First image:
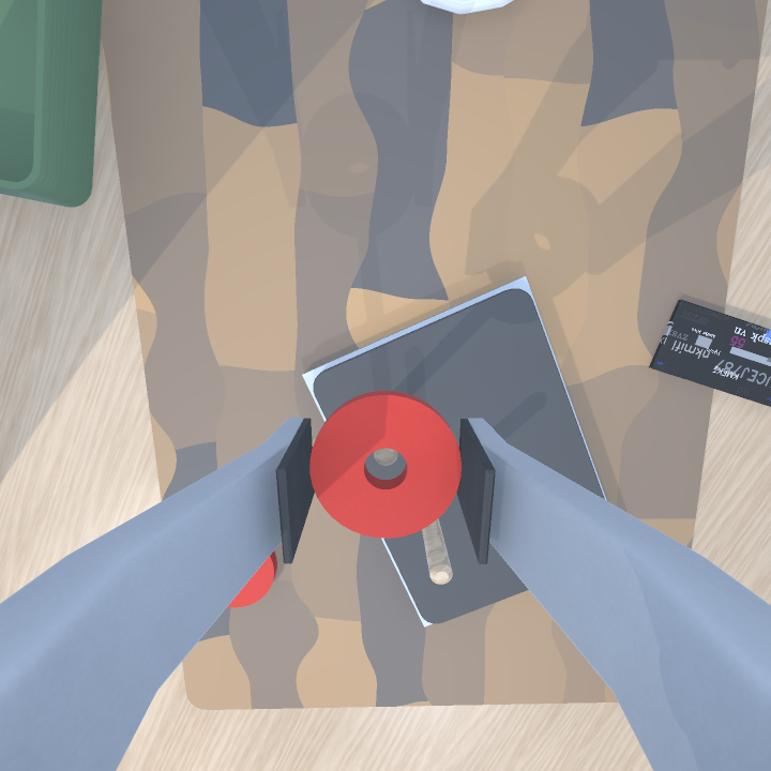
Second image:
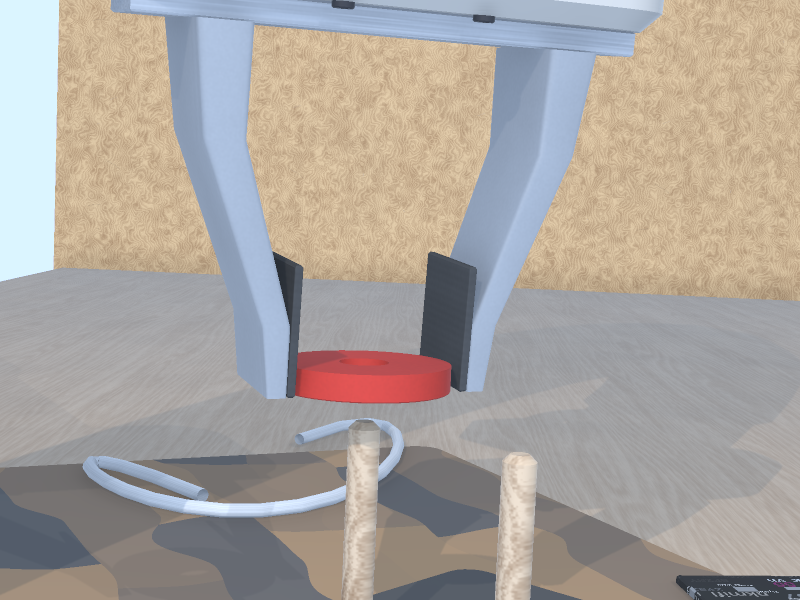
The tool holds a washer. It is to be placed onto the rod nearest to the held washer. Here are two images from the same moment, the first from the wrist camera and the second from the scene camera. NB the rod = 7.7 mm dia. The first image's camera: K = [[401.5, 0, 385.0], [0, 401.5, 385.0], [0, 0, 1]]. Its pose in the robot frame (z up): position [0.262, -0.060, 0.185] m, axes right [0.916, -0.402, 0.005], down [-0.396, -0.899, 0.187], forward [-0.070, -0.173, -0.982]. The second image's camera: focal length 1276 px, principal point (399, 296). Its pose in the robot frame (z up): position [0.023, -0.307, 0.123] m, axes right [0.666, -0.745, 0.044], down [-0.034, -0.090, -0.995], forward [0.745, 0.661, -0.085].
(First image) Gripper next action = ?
It's lined up and straight, so slide it straight on.
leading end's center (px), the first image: (385, 460)
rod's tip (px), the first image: (385, 456)
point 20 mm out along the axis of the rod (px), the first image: (386, 483)
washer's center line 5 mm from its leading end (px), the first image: (385, 467)
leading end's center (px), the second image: (363, 388)
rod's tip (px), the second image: (364, 421)
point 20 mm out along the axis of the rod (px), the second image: (368, 338)
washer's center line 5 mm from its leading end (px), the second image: (364, 368)
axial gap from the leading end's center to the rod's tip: 8 mm
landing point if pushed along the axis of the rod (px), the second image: (361, 419)
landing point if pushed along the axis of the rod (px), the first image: (385, 451)
